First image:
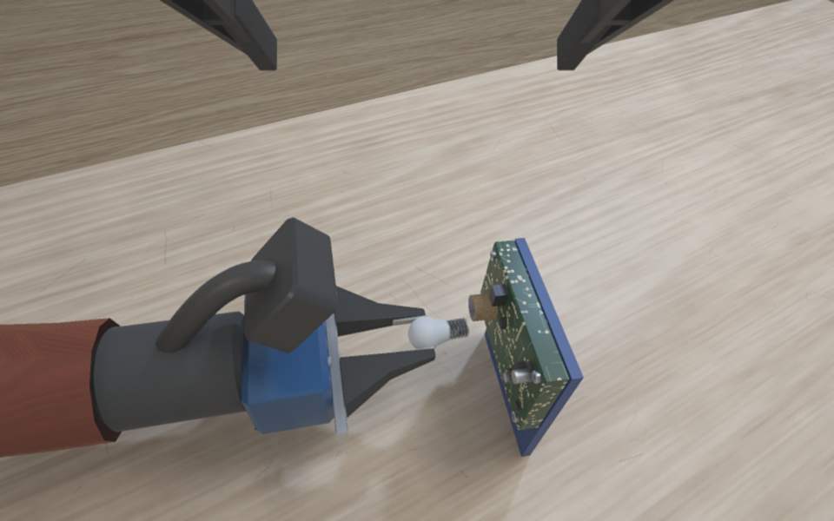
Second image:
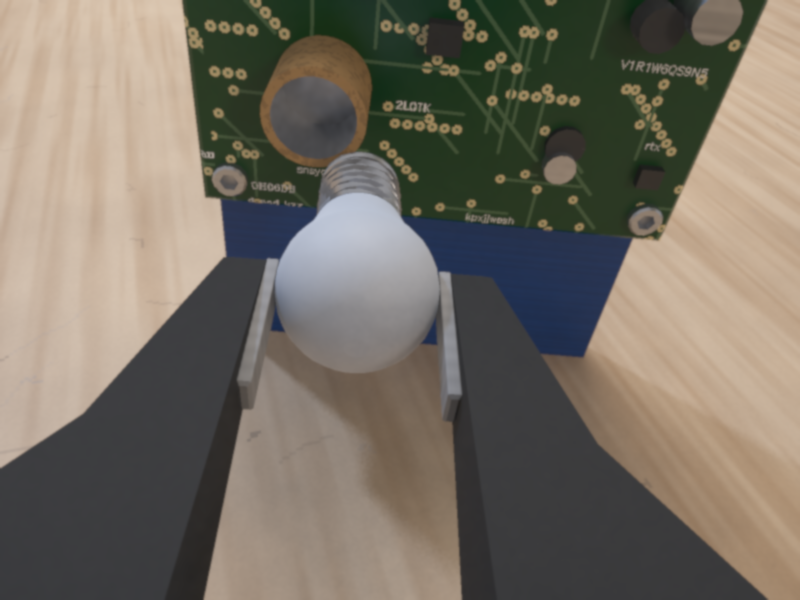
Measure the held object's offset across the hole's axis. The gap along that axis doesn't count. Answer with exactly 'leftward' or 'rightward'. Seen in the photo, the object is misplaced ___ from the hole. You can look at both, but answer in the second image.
rightward

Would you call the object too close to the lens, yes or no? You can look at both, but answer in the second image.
No

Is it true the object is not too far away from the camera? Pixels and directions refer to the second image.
No

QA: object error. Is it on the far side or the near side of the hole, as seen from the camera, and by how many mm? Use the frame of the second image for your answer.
Far side, 6.7 mm

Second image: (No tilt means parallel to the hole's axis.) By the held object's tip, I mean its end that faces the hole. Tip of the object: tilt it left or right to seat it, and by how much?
Right by 3°

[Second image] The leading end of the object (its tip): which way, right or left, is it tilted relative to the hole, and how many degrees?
Left, 3°
